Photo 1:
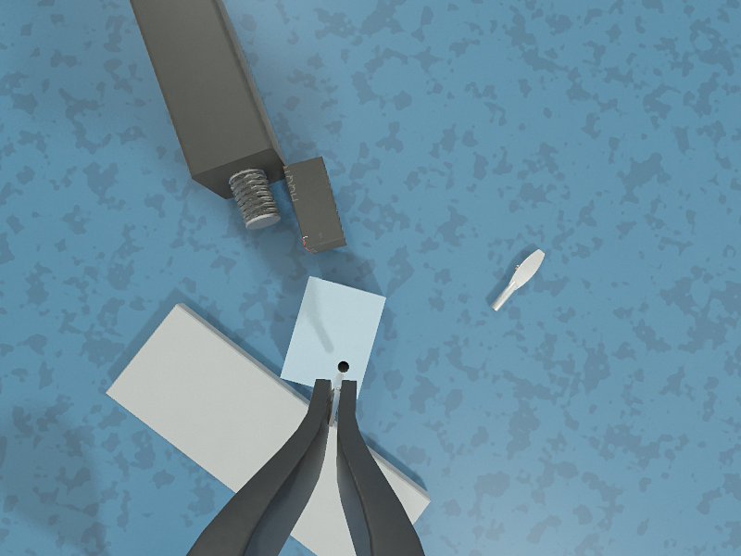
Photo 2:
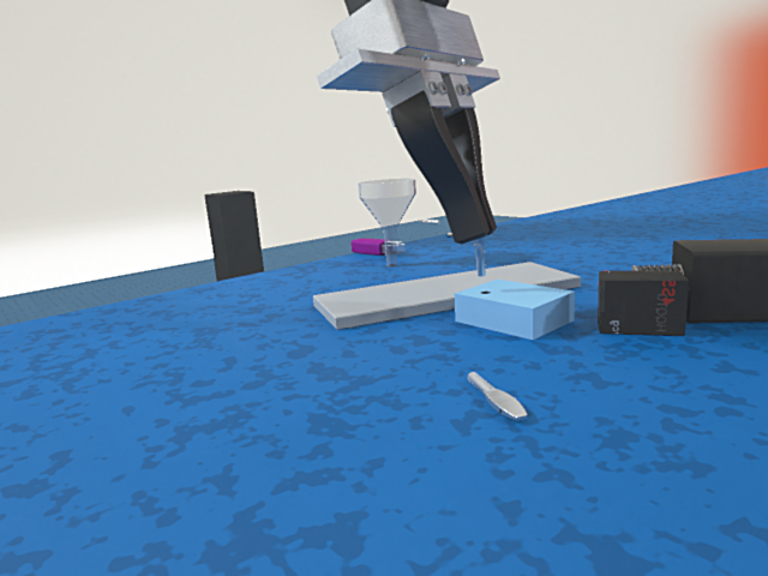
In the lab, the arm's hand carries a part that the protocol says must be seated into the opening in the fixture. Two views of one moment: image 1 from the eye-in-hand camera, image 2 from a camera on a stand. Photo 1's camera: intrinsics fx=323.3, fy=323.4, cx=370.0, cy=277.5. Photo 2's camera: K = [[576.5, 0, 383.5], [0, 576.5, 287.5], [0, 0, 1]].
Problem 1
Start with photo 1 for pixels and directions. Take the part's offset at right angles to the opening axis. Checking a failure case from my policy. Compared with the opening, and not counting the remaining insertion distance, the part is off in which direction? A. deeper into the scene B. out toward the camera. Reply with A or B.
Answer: A
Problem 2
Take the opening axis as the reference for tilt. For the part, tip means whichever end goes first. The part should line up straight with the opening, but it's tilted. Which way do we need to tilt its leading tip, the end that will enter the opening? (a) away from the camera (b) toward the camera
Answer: a
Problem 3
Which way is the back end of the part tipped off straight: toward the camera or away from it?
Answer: The back end is tipped away from the camera.
